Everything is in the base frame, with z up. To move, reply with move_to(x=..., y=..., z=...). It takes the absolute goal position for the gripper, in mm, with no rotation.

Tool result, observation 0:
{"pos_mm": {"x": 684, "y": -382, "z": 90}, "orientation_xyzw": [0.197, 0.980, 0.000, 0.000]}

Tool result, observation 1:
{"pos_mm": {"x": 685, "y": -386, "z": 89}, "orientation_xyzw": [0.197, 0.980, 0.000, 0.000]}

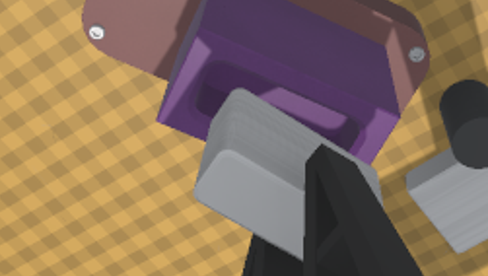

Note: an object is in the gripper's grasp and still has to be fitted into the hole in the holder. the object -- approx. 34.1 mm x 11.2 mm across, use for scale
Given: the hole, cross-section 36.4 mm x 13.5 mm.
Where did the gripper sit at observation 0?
{"x": 684, "y": -382, "z": 90}
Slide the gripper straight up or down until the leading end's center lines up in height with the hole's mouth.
move_to(x=685, y=-386, z=71)
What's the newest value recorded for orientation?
[0.197, 0.980, 0.000, 0.000]
